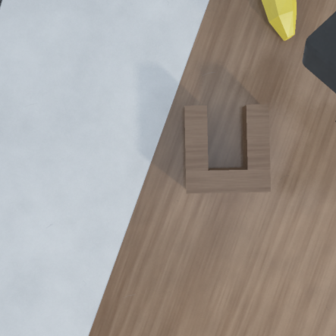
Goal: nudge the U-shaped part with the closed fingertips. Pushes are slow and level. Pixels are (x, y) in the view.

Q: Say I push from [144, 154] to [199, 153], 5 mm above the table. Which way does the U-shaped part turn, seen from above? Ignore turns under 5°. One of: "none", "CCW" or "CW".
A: none
